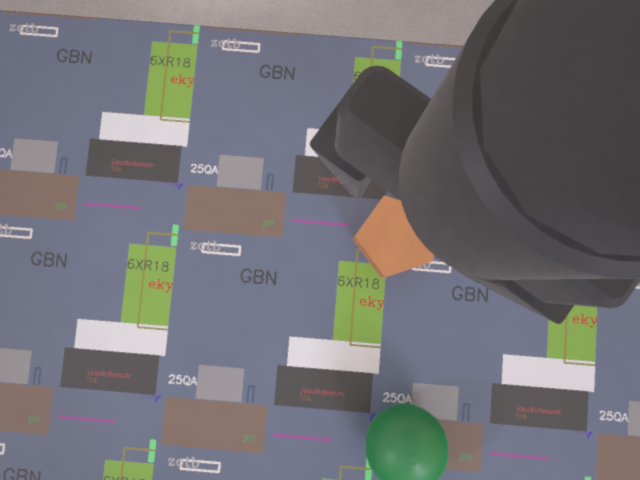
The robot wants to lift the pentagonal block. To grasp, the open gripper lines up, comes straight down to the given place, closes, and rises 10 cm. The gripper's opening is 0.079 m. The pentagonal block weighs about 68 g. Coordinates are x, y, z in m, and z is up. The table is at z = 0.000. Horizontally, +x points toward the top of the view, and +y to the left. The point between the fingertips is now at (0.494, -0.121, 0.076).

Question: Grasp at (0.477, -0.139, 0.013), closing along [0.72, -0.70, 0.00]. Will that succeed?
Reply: No.
